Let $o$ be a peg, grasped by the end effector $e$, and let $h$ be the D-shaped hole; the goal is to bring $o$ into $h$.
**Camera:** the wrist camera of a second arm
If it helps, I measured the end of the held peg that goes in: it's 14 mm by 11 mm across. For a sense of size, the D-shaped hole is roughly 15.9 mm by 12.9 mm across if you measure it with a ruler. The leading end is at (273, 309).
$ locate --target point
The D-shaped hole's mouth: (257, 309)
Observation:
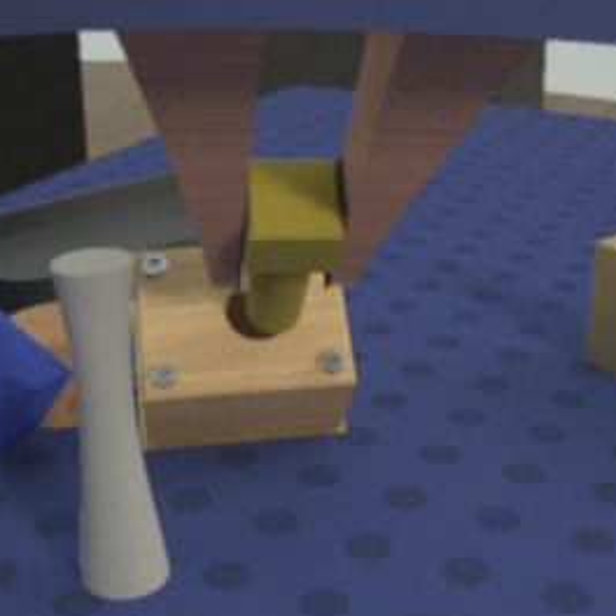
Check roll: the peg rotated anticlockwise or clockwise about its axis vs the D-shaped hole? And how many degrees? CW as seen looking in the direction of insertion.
3.3 deg clockwise
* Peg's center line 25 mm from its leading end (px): (282, 260)
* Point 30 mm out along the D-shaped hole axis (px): (265, 249)
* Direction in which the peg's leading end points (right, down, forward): [-0.11, 0.33, 0.94]
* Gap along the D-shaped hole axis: 0.0001 m
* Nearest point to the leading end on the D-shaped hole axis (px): (257, 309)
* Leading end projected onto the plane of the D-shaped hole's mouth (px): (273, 309)
